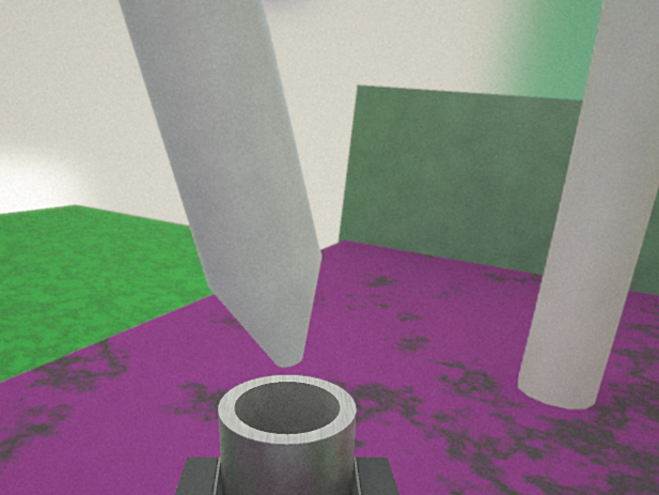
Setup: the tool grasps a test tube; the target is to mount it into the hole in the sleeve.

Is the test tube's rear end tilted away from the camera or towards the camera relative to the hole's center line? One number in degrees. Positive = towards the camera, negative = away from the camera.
+2

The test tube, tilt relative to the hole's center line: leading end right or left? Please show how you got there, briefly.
Leading end at (289, 360)
50 mm back along its center line: (237, 167)
If it were straight, that would be at (289, 160)
The difference has a component of 51.9 px left
At about 4.42 px/mm, that's 51.9 / 4.42 = 11.7 mm
Its rear end leans asin(11.7 / 50) = 14° that way, so its leading end points right
Answer: Right

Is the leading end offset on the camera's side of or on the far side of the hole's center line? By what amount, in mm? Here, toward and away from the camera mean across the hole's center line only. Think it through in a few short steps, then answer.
Leading end at (289, 360), hole at (287, 405)
Gap along the axis ≈ 15.4 mm
Pushed straight in, it lands at (289, 412)
Its miss has a component of 6.6 px towards the camera
Scale that way ≈ 1.84 px/mm
Offset = 6.6 / 1.84 = 3.6 mm
Answer: Camera's side, 3.6 mm
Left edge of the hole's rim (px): (234, 405)
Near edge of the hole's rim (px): (287, 434)
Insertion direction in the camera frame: [0.00, 0.93, 0.36]
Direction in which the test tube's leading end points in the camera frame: [0.23, 0.89, 0.39]
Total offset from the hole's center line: 3.6 mm
